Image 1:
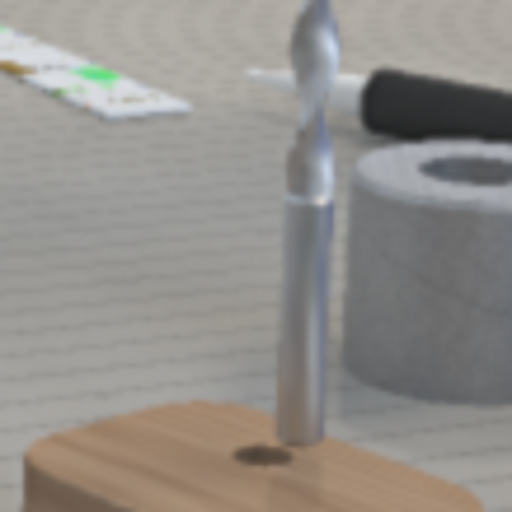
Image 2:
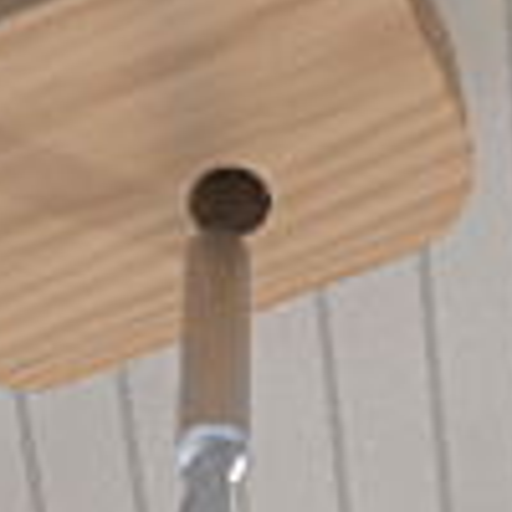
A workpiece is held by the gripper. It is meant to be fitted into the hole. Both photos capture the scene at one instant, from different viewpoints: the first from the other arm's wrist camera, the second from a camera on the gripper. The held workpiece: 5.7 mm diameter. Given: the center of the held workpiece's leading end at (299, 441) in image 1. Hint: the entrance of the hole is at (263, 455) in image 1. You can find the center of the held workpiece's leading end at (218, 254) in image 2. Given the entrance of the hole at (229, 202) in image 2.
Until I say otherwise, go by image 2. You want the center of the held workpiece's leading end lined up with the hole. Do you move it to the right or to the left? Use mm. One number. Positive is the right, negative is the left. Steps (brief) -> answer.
Leading end at (218, 254), hole at (229, 202)
Gap along the axis ≈ 1.8 mm
Pushed straight in, it lands at (218, 243)
Its miss has a component of 10.2 px to the left
Scale that way ≈ 11.71 px/mm
Offset = 10.2 / 11.71 = 0.9 mm
=> +0.9
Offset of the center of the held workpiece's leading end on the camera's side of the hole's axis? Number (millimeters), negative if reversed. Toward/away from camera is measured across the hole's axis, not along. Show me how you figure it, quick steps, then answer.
Image 2: leading end at (218, 254), hole at (229, 202)
Image 1: leading end at (299, 441), hole at (263, 455)
Let g be the gap along the axis, d the offset away from image 2's camera, and s the offset to the right in image 2
s ≈ -0.9 mm
In image 2 it looks 4.4 mm out along the axis: 0.48 g + 0.88 d = 4.4
In image 1 it looks 1.8 mm out along the axis: 0.94 g + 0.11 d + 0.32 s = 1.8
Solving: g = 1.7 mm, d = 4.0 mm
=> -4.0
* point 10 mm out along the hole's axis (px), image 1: (266, 373)
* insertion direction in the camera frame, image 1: [-0.03, 0.98, 0.18]
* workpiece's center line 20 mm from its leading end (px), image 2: (214, 386)
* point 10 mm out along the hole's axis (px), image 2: (228, 262)
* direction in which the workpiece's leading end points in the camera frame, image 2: [0.00, -0.35, 0.94]
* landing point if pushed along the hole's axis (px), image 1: (298, 455)
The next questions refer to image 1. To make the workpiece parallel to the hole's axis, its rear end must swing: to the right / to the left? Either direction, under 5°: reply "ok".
ok
